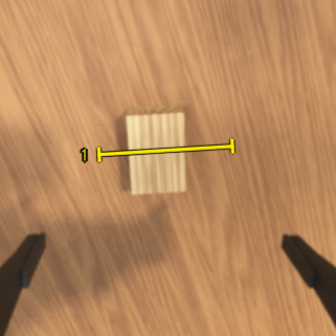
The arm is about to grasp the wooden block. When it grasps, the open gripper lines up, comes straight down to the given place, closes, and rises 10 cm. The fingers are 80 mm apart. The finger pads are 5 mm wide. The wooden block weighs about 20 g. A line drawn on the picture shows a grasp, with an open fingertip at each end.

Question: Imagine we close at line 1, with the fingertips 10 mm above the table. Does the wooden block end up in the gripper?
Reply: Yes.
